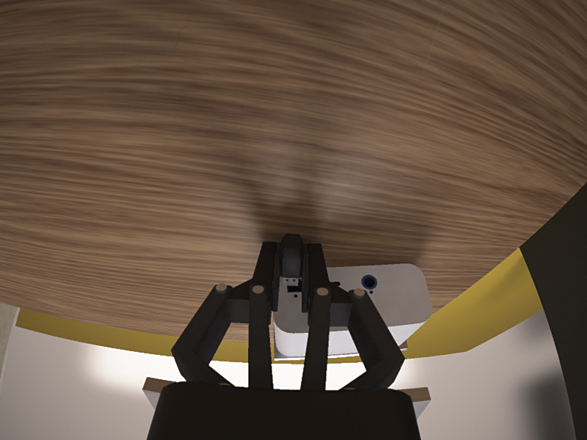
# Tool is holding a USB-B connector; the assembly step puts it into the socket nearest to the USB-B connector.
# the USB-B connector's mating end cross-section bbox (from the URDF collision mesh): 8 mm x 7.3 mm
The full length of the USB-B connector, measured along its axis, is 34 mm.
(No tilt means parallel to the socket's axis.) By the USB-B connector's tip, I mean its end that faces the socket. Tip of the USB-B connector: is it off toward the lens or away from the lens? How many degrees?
Toward the lens, 5°

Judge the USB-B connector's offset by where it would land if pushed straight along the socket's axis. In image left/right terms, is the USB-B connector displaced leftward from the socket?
Yes

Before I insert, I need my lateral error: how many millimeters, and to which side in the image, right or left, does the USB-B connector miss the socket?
3 mm, left

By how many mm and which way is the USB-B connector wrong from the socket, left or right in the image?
3 mm left
